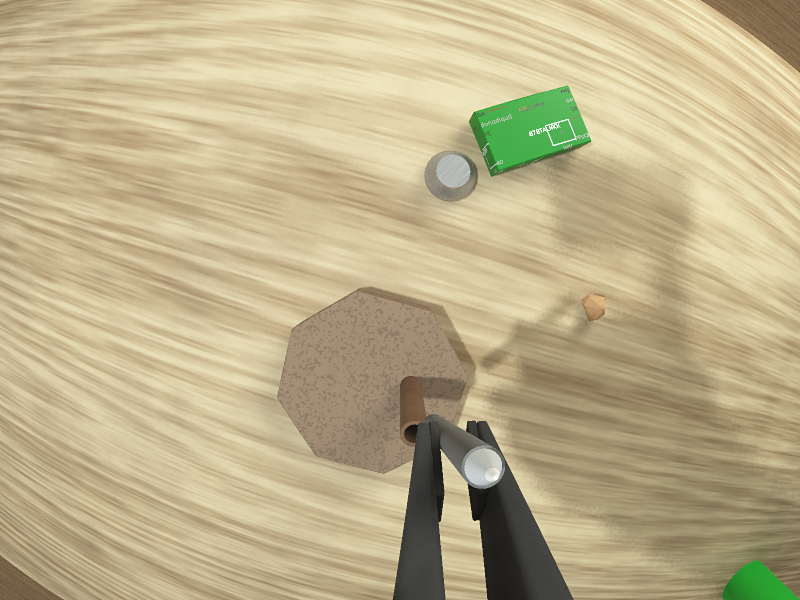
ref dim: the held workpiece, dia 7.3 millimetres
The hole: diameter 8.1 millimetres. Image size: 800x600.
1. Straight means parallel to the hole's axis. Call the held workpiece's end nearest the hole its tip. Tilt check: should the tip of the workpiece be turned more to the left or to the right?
right
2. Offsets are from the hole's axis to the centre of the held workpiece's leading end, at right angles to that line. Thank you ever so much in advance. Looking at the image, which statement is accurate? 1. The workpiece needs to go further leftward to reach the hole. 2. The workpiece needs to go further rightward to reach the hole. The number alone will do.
1
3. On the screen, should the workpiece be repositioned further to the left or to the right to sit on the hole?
It should be repositioned further to the left.
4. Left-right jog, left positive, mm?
7.6 mm
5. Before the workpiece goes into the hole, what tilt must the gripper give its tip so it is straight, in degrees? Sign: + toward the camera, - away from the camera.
+18°
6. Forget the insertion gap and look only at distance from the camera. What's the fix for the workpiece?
Move it away from the camera.
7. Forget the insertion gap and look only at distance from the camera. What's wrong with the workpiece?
Too close to the camera.
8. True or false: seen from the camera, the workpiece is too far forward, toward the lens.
True
